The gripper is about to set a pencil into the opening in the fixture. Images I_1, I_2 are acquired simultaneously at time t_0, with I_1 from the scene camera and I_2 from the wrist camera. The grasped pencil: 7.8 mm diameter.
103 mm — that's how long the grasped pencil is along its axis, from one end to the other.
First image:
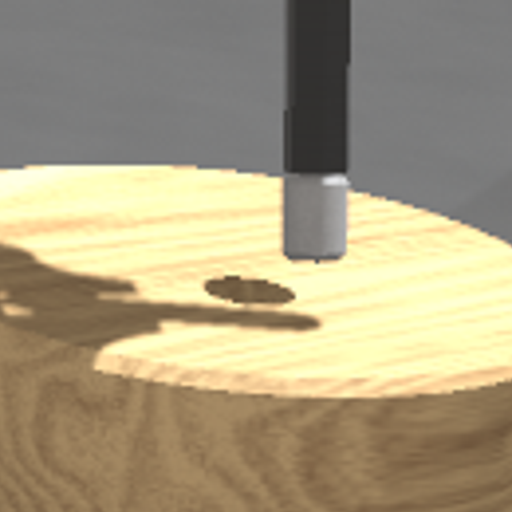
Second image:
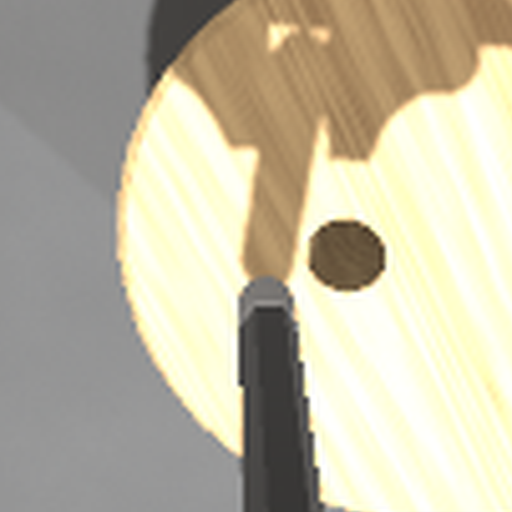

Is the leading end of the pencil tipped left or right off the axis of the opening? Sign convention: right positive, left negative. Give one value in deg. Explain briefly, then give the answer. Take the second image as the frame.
Leading end at (265, 300)
50 mm back along its center line: (282, 494)
If it were straight, that would be at (172, 510)
The difference has a component of 96.3 px right
At about 10.21 px/mm, that's 96.3 / 10.21 = 9.4 mm
Its back end leans asin(9.4 / 50) = 11° that way, so its leading end points left
So: -11
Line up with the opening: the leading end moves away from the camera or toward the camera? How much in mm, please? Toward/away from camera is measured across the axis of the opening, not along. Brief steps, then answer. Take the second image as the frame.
The second image: leading end at (265, 300), opening at (346, 255)
The first image: leading end at (314, 260), opening at (248, 291)
Let g be the gap along the axis, d the offset away from the second image's camera, and s the offset to the right in the second image
s ≈ -8.1 mm
In the second image it looks 9.1 mm out along the axis: 0.4 g + 0.91 d + 0.05 s = 9.1
In the first image it looks 4.5 mm out along the axis: 0.96 g + 0.29 s = 4.5
Solving: g = 7.1 mm, d = 7.3 mm
So: toward, 7.3 mm
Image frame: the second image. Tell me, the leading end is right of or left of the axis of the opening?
left
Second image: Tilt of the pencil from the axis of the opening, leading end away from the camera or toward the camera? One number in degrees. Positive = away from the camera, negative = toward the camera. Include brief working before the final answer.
Leading end at (265, 300)
50 mm back along its center line: (282, 494)
If it were straight, that would be at (172, 510)
The difference has a component of 46.2 px toward the camera
At about 8.44 px/mm, that's 46.2 / 8.44 = 5.5 mm
Its back end leans asin(5.5 / 50) = 6° that way, so its leading end points away from the camera
So: 6
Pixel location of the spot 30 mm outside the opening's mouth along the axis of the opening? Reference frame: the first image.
(278, 46)
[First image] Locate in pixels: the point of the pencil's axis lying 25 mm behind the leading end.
(317, 45)
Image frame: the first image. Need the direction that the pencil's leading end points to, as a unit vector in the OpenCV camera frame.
[-0.01, 0.98, 0.19]
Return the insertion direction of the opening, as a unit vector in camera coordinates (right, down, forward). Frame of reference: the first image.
[-0.11, 0.92, 0.38]
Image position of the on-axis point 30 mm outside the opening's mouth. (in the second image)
(314, 353)
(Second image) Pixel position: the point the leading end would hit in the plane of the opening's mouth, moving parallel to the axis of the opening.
(274, 279)
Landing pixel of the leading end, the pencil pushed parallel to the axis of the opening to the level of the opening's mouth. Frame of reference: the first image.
(306, 318)
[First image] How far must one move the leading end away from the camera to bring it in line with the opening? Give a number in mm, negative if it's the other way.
8.2
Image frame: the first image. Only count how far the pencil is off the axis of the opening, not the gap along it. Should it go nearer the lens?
No
